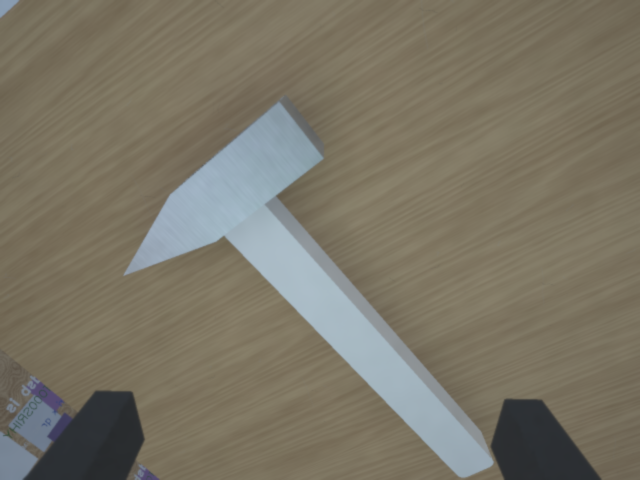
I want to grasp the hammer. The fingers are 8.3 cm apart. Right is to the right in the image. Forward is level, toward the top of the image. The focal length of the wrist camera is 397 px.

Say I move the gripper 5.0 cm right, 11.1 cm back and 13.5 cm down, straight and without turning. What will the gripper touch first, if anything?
Nothing

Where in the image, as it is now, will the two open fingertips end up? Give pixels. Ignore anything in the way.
[334, 365] and [460, 368]

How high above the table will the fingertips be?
0.7 cm

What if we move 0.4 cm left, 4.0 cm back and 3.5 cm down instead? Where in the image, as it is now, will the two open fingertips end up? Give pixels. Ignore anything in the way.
[191, 413] and [425, 418]

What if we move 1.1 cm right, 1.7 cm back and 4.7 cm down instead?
[234, 341] and [466, 346]

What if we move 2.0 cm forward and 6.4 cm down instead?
[204, 228] and [437, 232]

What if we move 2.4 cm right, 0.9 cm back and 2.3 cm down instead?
[258, 373] and [541, 379]

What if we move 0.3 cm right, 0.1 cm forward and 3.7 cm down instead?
[197, 315] and [461, 320]

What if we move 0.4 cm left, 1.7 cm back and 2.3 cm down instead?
[168, 394] and [443, 400]
